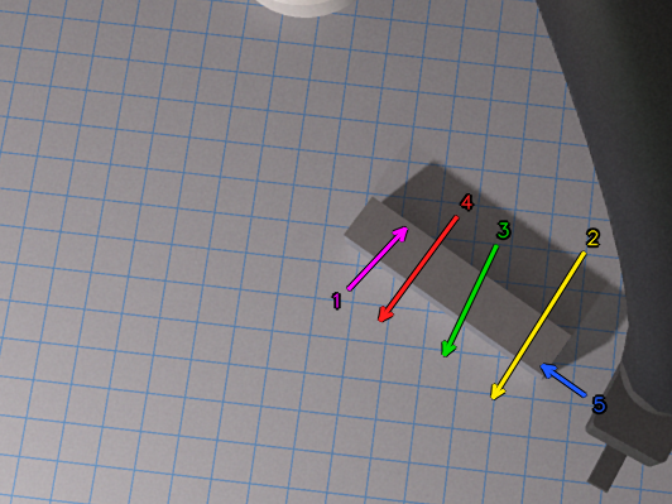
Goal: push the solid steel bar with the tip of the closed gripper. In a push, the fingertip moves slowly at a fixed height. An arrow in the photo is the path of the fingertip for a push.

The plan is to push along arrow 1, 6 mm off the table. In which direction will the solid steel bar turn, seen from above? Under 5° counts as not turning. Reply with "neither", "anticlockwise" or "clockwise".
clockwise
